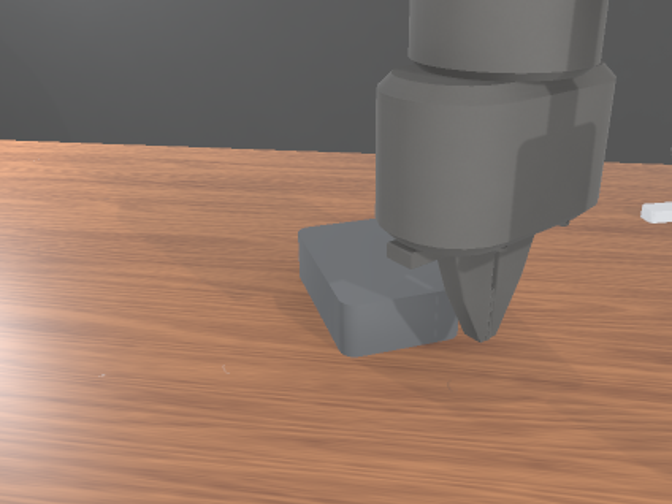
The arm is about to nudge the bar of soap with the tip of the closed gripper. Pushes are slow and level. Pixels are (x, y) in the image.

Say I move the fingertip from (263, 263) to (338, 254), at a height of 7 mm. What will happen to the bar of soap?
It slides, and turns clockwise by about 25° (seen from above).
